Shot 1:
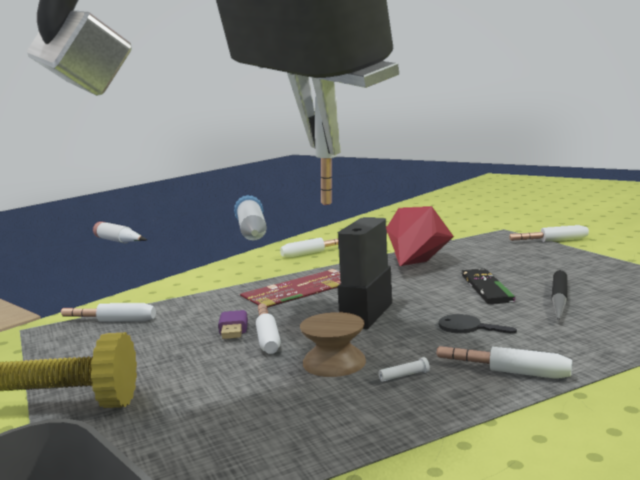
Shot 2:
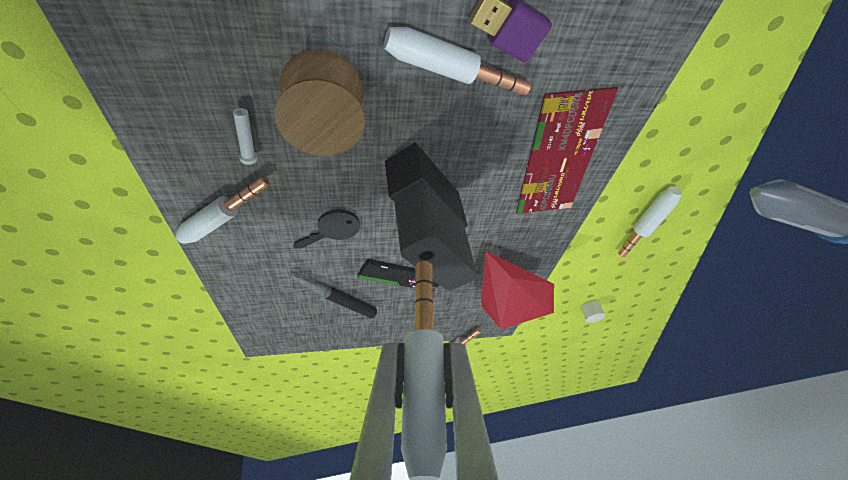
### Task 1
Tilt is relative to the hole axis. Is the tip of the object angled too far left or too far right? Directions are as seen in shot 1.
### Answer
Too far left

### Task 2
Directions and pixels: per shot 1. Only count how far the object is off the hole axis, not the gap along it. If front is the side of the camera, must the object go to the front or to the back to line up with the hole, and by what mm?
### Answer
To the back, 17.2 mm.

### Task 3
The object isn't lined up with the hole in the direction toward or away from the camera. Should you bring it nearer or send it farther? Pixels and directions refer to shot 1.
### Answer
Farther

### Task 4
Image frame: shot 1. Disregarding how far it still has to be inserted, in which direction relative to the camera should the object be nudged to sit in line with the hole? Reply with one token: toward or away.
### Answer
away

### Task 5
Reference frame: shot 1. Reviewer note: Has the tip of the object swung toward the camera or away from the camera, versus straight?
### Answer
The tip has swung 7° away from the camera.

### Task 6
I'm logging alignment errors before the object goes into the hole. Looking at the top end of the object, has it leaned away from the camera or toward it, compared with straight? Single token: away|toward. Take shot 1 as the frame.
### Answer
toward

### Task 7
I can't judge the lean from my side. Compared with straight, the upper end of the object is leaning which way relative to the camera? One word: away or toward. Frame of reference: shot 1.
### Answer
toward

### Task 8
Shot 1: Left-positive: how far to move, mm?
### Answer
-18.1 mm

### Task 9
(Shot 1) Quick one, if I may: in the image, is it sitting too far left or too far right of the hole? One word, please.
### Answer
left
